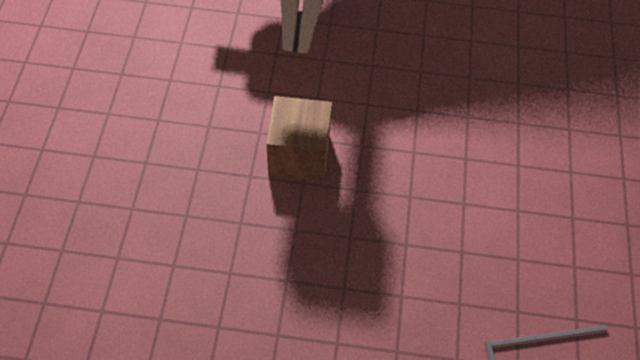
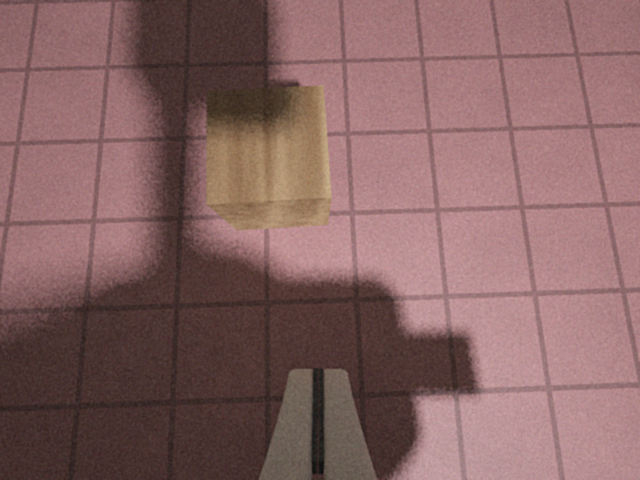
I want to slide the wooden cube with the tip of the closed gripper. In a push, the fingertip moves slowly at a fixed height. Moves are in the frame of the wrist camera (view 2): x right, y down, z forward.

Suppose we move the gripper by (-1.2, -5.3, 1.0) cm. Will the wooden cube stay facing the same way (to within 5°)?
Yes

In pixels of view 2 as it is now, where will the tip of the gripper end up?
(278, 189)

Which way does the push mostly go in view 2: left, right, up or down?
up

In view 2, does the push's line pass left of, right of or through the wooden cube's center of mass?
Through it

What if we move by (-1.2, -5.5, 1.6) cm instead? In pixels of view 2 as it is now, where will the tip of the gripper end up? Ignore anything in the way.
(281, 188)

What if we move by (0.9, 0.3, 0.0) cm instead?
(350, 384)
